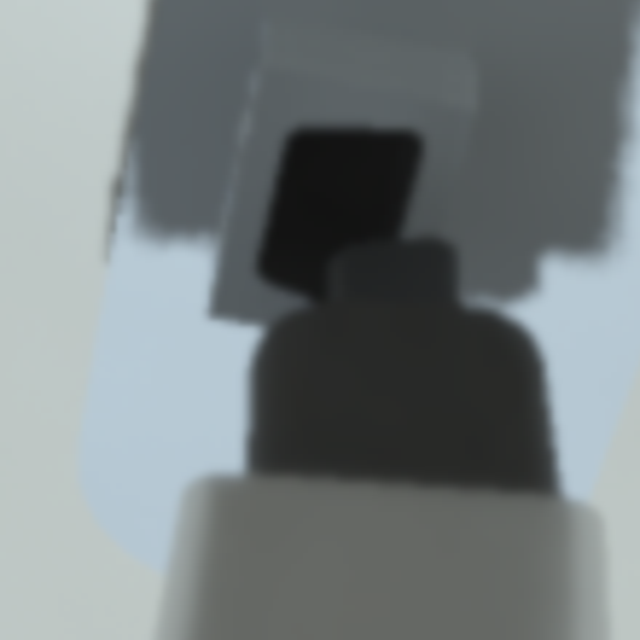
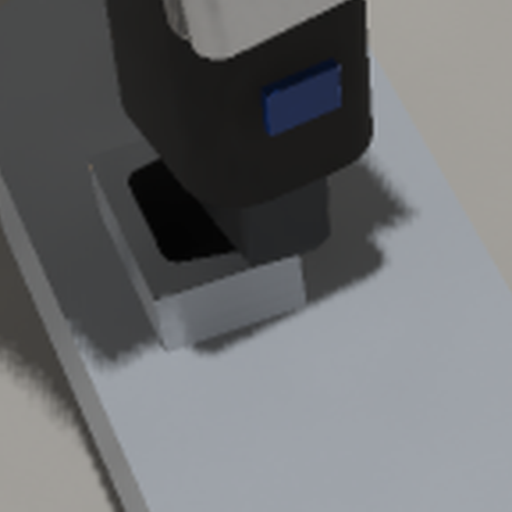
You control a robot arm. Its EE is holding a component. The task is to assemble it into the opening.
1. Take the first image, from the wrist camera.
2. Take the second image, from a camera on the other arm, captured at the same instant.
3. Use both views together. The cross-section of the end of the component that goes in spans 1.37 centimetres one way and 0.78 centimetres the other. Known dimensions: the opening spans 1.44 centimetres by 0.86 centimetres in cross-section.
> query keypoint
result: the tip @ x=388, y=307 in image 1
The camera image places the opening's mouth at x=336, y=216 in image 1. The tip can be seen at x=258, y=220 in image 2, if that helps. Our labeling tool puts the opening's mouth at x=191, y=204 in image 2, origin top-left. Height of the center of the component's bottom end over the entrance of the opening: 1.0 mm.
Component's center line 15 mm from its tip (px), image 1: x=394, y=465
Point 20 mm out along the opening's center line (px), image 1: x=323, y=421
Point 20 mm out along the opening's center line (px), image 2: x=156, y=30
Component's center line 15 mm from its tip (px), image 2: x=244, y=90
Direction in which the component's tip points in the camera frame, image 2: [-0.03, 0.60, 0.80]
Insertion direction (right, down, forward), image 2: [0.02, 0.59, 0.81]
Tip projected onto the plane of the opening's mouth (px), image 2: x=259, y=228
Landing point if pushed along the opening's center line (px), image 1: x=388, y=298

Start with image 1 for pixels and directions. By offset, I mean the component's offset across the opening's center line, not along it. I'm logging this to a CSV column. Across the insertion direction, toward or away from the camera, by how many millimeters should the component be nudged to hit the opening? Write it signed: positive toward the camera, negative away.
6.0

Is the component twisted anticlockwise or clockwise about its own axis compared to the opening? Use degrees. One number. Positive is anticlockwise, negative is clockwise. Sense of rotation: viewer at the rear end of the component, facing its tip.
+10

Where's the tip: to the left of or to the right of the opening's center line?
Right

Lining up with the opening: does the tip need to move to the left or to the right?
Left

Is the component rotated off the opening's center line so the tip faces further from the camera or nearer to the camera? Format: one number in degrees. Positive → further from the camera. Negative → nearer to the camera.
-1
